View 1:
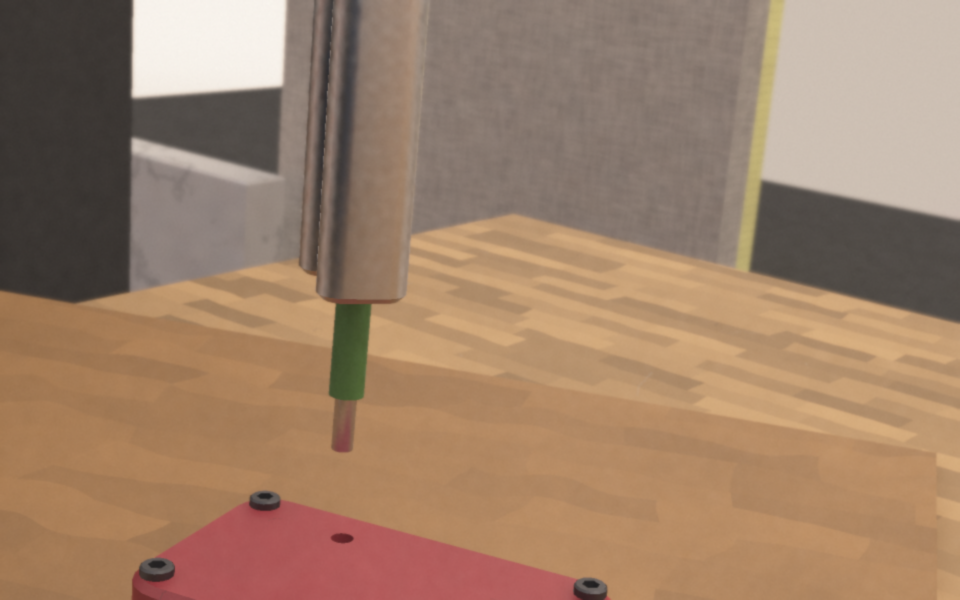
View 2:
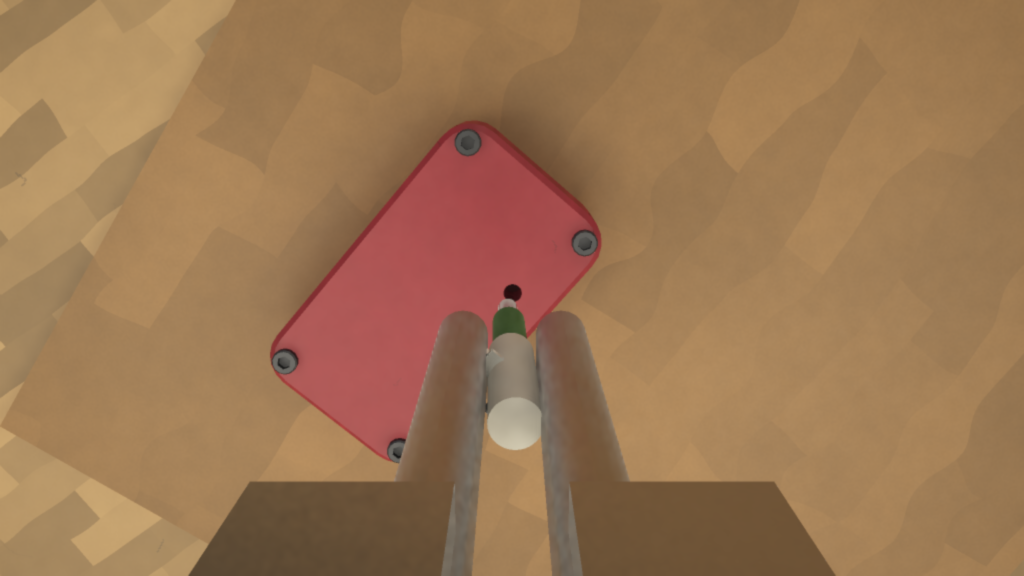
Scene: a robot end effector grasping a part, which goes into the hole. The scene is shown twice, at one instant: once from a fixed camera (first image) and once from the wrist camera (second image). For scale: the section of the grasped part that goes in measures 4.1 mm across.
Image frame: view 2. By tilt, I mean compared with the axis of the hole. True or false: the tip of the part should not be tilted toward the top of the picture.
True

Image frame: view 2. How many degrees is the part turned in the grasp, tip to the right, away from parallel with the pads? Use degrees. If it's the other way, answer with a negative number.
-1

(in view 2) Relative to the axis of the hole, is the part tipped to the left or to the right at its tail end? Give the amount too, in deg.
Right, 1°

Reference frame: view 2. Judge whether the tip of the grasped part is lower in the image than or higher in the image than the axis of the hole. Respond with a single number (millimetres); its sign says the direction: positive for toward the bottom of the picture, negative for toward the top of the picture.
-1

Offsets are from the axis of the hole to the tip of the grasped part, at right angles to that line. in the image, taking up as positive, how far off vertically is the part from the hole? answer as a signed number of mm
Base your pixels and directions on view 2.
+1 mm

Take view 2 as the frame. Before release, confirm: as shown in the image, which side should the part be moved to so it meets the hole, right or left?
Right

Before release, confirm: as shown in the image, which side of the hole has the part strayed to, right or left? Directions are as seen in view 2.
Left
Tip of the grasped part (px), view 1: (342, 448)
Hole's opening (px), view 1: (342, 538)
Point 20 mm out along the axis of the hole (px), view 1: (347, 440)
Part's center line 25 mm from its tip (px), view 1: (352, 319)
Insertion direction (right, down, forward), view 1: [-0.08, 0.96, 0.27]
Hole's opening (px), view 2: (512, 293)
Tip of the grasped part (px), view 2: (507, 307)
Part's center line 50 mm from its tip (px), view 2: (513, 395)
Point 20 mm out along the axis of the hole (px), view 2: (512, 314)
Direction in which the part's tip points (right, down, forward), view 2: [-0.02, -0.25, 0.97]
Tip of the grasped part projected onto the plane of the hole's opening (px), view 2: (508, 287)
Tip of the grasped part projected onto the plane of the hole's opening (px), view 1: (336, 541)
